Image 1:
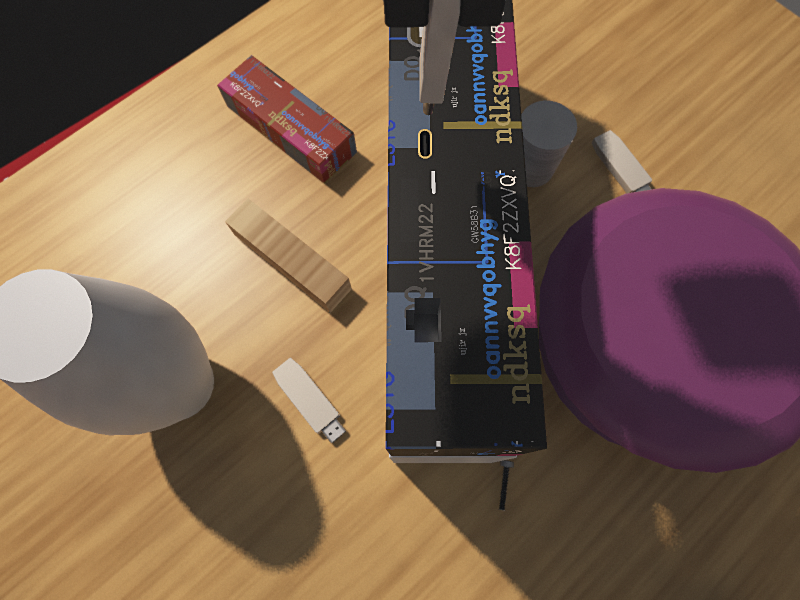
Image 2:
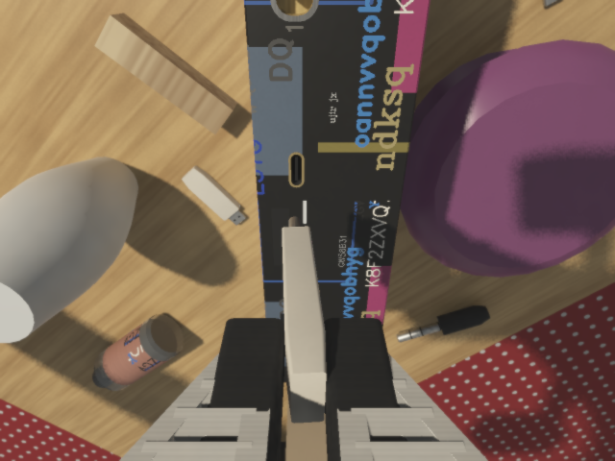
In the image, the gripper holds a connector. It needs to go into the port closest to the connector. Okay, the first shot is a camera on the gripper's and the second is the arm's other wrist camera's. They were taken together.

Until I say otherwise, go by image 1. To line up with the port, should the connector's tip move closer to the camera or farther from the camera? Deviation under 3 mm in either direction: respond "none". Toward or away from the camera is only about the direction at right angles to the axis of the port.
farther

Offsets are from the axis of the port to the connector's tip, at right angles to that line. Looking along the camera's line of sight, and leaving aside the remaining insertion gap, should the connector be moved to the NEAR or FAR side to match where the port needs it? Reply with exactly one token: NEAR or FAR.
FAR

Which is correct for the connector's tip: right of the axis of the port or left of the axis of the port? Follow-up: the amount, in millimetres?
right, 0.2 mm

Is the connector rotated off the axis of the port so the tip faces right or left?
left

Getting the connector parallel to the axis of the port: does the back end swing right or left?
left
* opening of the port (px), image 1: [425, 143]
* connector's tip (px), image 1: [427, 101]
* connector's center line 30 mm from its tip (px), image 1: [442, 5]
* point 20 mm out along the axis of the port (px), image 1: [427, 99]
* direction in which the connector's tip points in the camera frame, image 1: [-0.05, 0.31, 0.95]
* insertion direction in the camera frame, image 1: [0.01, 0.31, 0.95]
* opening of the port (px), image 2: [296, 170]
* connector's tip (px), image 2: [294, 233]
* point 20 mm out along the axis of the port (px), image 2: [294, 206]
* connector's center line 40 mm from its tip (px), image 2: [308, 399]
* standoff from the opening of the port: 24.6 mm
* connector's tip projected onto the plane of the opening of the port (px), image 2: [296, 184]
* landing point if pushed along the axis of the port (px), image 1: [425, 155]
